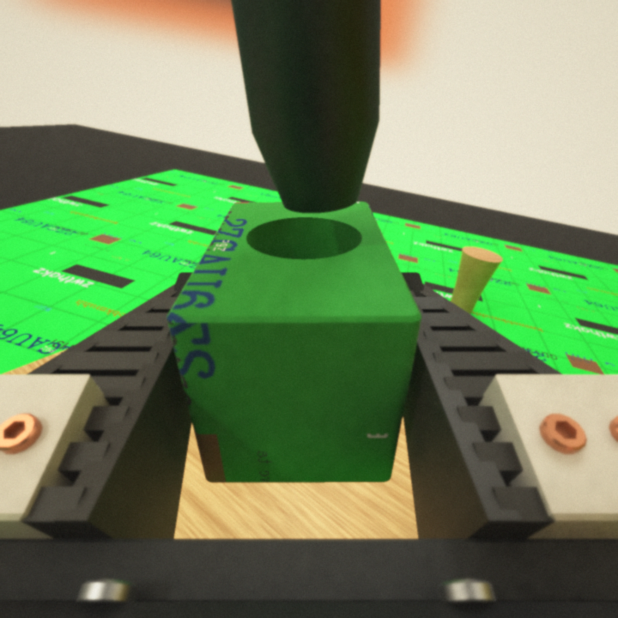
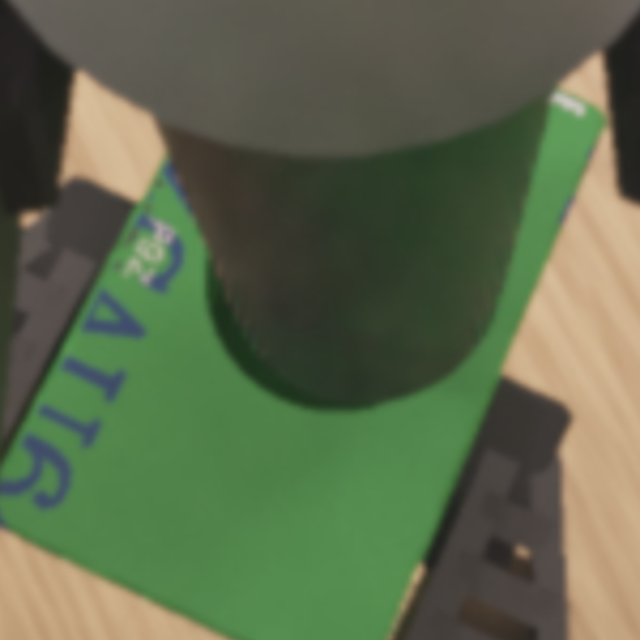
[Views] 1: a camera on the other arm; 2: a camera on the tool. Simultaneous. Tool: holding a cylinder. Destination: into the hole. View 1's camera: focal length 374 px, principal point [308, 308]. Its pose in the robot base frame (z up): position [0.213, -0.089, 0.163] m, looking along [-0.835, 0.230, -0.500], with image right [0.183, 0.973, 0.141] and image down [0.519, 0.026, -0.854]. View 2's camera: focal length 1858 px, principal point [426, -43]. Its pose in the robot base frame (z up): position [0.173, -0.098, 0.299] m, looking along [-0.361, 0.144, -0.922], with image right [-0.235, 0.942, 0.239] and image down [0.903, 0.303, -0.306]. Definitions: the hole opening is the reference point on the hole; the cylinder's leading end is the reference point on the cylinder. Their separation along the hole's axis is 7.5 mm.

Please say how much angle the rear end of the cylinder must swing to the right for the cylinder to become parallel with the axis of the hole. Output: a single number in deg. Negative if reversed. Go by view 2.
5

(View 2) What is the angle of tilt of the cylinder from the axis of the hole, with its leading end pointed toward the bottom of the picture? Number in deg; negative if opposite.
1

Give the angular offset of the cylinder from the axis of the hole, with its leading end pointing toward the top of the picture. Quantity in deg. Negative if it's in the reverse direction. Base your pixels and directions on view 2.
-1

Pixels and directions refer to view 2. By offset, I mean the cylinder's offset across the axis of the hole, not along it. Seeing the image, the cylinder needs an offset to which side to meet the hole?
The left

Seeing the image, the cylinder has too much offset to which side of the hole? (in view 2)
The right
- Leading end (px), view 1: [320, 201]
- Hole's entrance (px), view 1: [304, 235]
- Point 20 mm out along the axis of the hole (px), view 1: [303, 126]
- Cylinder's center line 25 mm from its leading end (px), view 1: [308, 38]
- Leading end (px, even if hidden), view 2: [367, 296]
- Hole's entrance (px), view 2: [338, 276]
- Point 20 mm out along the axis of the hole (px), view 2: [352, 228]
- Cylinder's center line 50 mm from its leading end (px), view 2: [355, 123]
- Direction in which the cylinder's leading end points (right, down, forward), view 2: [-0.02, 0.37, 0.93]
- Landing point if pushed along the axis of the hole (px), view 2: [361, 311]
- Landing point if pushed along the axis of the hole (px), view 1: [320, 238]

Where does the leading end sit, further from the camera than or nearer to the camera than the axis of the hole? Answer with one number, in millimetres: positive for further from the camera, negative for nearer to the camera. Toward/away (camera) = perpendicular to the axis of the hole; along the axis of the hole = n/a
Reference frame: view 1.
-1.8

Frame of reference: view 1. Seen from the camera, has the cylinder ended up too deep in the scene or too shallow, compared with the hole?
Too shallow

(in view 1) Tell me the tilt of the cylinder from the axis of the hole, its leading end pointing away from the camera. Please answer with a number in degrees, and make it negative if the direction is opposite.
1
